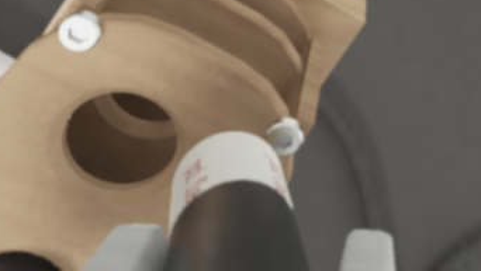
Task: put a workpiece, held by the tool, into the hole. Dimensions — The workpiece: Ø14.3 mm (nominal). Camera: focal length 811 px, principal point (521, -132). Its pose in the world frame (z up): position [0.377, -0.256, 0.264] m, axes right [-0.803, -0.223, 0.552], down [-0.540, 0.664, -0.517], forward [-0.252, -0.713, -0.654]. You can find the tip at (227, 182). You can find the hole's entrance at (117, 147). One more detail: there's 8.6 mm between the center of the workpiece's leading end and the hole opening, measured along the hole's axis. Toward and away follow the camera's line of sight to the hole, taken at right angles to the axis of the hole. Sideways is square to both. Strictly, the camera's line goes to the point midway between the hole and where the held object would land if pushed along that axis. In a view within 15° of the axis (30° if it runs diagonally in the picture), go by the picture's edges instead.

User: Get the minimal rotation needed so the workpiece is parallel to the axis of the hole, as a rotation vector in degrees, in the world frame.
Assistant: [-17, 2, -3]
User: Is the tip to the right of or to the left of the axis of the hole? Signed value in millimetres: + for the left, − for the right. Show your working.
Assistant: Tip at (227, 182), hole at (117, 147)
Gap along the axis ≈ 8.6 mm
Pushed straight in, it lands at (238, 149)
Its miss has a component of 112.4 px to the right
Scale that way ≈ 7.0 px/mm
Offset = 112.4 / 7.0 = 16.1 mm
=> -16.1
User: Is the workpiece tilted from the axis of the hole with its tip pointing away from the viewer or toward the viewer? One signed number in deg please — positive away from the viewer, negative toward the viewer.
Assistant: +16
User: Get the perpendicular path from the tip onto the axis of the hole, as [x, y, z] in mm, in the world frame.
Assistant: [14.9, 5.0, -6.4]
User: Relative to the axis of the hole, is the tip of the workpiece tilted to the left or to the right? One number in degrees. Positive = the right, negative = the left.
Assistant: -6
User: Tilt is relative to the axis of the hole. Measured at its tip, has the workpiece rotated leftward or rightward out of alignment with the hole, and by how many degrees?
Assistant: Leftward, 6°
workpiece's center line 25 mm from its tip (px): (235, 260)
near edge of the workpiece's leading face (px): (248, 132)
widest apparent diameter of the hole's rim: 117 px
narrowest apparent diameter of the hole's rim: 99 px
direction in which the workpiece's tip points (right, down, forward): [-0.37, 0.01, 0.93]
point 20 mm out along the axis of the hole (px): (65, 234)
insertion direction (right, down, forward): [-0.17, -0.20, 0.97]
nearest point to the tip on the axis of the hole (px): (97, 181)
